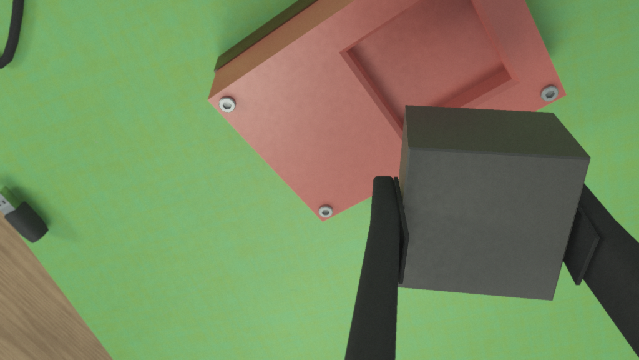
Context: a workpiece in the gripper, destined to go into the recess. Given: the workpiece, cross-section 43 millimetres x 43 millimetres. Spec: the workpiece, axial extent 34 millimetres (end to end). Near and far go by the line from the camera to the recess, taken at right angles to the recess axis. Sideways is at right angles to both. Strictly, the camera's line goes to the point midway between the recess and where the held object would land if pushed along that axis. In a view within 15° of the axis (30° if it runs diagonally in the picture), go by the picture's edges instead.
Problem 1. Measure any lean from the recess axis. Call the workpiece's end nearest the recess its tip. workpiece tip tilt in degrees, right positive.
2.0

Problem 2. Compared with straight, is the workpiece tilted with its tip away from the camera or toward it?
It's tilted with its tip away from the camera.

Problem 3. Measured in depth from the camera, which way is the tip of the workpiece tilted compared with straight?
Away from the camera

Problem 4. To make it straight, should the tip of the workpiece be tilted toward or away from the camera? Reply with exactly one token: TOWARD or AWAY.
TOWARD

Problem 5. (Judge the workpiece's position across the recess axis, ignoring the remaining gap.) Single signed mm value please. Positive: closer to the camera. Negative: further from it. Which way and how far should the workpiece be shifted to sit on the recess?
13.0

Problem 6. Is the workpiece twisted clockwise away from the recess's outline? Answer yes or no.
Yes

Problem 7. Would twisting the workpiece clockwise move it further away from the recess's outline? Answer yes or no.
Yes

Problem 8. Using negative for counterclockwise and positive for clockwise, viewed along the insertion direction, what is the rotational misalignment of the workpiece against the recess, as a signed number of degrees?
+34.7°
